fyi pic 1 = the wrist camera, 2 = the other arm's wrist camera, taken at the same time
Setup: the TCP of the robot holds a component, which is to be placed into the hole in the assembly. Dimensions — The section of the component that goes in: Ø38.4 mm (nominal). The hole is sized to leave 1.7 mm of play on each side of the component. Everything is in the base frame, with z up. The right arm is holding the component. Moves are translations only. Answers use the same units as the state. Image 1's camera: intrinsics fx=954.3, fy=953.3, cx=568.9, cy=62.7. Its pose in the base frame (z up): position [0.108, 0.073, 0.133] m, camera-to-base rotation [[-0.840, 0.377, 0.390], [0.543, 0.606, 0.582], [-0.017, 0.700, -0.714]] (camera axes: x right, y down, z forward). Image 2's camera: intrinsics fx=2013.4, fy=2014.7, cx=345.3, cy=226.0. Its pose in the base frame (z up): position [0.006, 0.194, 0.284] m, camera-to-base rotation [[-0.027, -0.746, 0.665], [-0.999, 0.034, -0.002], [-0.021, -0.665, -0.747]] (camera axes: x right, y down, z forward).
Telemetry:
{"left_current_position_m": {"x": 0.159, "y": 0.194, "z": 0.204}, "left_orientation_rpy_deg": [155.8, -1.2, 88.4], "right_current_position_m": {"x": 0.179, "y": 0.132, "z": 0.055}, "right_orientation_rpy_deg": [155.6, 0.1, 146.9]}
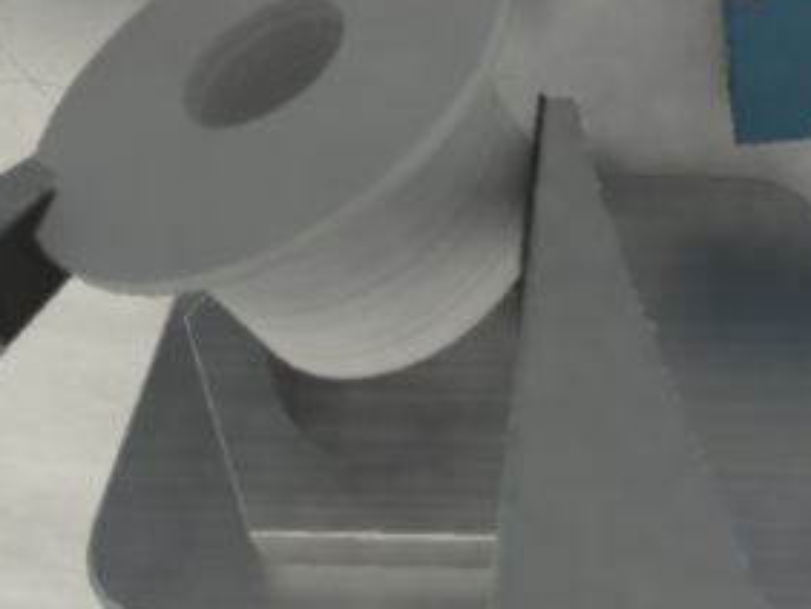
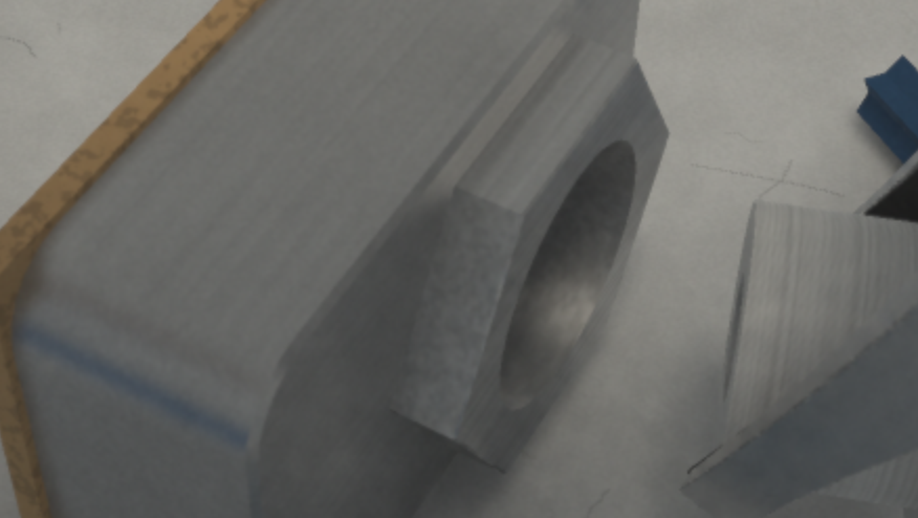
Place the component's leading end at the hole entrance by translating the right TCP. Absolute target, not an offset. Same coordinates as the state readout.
{"x": 0.193, "y": 0.153, "z": 0.053}
